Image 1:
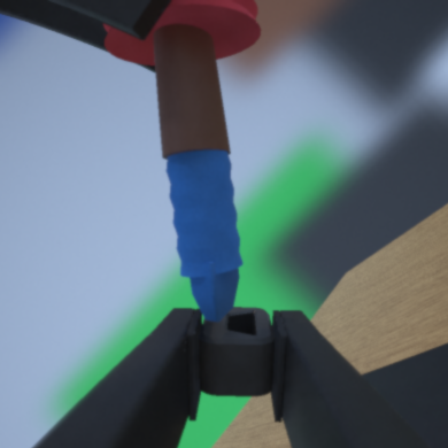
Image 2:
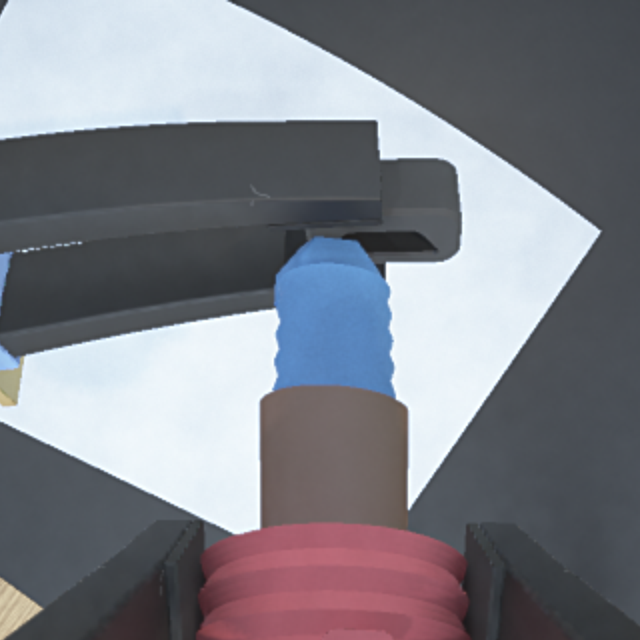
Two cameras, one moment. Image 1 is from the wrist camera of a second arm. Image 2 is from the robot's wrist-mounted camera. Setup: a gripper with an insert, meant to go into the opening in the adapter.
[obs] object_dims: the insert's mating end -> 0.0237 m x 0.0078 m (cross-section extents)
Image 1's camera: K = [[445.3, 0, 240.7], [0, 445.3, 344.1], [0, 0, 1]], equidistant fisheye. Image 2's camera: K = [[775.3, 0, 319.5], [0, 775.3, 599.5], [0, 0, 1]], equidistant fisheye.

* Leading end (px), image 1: [218, 314]
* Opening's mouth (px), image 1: [241, 321]
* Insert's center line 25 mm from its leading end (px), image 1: [206, 220]
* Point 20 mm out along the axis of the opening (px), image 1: [243, 252]
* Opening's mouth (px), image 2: [382, 244]
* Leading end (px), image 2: [334, 246]
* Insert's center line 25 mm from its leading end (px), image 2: [334, 336]
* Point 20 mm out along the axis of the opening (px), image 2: [384, 318]
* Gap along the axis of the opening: 4.8 mm
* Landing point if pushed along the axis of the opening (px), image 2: [334, 229]
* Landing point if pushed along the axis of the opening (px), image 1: [218, 331]
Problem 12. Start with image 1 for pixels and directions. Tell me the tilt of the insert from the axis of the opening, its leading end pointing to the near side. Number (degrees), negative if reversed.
1
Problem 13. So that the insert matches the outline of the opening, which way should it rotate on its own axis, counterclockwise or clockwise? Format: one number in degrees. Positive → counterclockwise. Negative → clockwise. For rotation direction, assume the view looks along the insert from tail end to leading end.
14
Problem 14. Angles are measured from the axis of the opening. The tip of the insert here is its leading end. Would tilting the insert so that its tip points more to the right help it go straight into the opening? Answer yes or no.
no
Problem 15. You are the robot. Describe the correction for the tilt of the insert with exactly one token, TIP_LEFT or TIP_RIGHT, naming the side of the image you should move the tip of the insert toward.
TIP_LEFT
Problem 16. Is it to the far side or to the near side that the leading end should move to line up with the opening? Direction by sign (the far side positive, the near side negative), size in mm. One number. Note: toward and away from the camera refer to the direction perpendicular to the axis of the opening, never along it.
10.0
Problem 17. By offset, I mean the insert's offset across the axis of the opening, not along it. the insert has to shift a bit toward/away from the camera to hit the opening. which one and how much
away, 10.0 mm
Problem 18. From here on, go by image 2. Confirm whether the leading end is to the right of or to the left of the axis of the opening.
Left
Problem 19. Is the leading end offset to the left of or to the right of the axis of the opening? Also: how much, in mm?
10.4 mm left
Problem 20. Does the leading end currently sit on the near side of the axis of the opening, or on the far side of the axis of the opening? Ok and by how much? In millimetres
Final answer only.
5.8 mm to the near side
